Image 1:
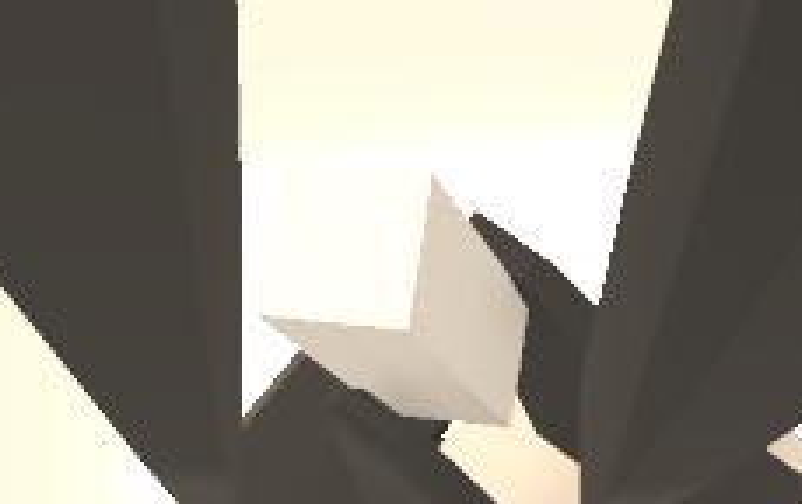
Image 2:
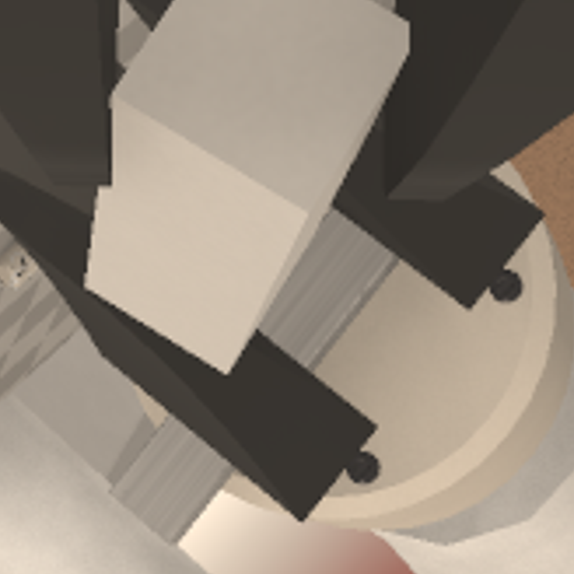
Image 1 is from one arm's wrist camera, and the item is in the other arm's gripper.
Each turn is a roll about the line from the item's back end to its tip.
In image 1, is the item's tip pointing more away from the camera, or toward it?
toward

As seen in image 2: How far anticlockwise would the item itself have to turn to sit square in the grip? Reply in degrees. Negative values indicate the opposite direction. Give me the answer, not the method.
29.5

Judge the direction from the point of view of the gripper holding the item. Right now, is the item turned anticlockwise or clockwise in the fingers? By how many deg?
clockwise, 29.5°
